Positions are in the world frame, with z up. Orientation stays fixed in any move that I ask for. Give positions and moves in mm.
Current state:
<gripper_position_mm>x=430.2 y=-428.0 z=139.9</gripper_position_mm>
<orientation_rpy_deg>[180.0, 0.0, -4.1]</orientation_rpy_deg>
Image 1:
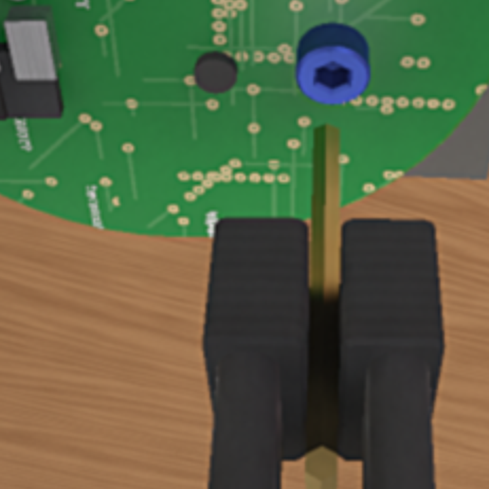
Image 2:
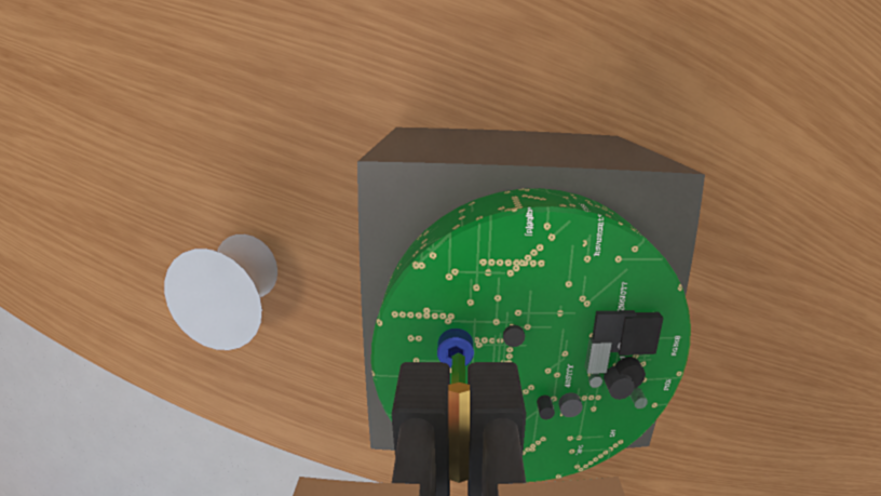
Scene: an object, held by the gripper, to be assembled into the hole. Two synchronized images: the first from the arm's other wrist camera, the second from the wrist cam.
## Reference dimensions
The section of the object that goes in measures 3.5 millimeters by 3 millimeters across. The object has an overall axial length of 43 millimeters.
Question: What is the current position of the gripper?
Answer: x=430.2 y=-428.0 z=139.9
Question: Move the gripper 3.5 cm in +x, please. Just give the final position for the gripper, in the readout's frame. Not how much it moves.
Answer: x=465.2 y=-428.0 z=139.9
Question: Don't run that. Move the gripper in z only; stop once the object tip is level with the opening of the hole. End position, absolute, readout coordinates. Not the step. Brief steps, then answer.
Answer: Now at x=430.2 y=-428.0 z=139.9
Move by x=0.0 y=0.0 z=-6.6
x: 430.2 + 0.0 = 430.2
y: -428.0 + 0.0 = -428.0
z: 139.9 - 6.6 = 133.3
Final answer: x=430.2 y=-428.0 z=133.3
